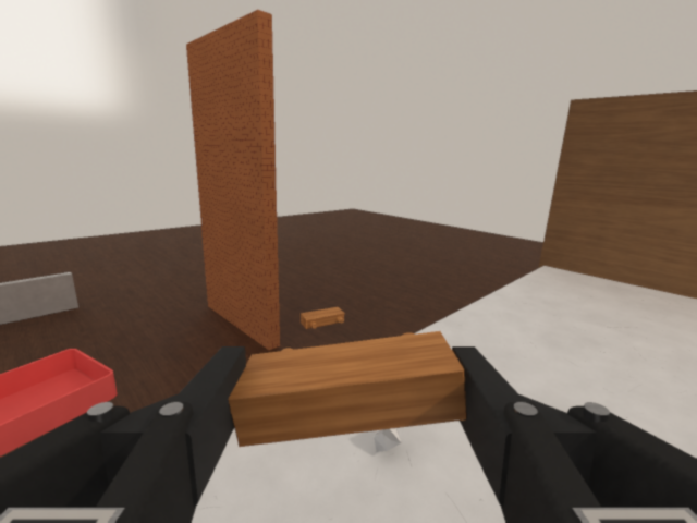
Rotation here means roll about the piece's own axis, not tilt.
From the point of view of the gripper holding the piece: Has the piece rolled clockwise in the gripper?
no
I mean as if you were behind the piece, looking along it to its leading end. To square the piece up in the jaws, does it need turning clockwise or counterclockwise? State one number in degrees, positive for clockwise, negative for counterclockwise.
7.8
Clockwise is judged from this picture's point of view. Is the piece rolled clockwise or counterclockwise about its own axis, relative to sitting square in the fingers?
counterclockwise
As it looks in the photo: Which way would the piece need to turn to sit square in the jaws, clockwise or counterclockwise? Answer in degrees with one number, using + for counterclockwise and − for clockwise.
-7.8
